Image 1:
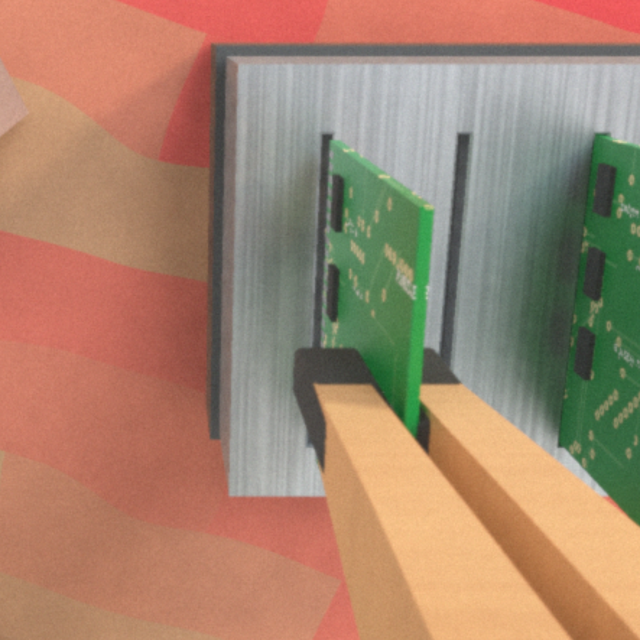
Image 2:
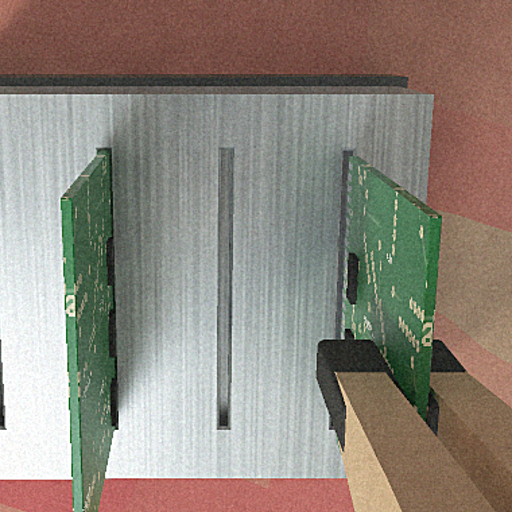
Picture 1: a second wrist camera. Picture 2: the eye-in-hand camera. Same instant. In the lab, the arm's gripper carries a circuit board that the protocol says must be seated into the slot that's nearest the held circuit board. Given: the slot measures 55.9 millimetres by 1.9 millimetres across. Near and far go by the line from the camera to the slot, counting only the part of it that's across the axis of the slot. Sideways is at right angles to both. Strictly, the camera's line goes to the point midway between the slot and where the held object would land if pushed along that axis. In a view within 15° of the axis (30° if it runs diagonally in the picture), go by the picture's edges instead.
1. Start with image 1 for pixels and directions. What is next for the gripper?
It's lined up and straight, so guide it straight in.
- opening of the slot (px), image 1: [320, 296]
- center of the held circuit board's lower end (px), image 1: [327, 306]
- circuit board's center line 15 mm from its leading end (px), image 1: [341, 332]
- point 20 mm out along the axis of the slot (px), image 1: [339, 330]
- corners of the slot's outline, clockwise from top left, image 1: [321, 137], [333, 137], [319, 442], [308, 442]
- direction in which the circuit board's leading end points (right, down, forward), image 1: [0.00, -0.29, 0.96]
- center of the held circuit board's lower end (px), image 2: [346, 304]
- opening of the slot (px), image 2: [341, 294]
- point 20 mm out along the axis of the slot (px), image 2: [359, 324]
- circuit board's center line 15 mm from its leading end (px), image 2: [359, 327]
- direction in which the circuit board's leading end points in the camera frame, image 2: [0.00, -0.29, 0.96]
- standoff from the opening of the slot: 6.7 mm
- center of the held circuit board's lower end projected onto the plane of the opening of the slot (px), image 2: [341, 295]
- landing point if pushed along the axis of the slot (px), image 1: [321, 296]
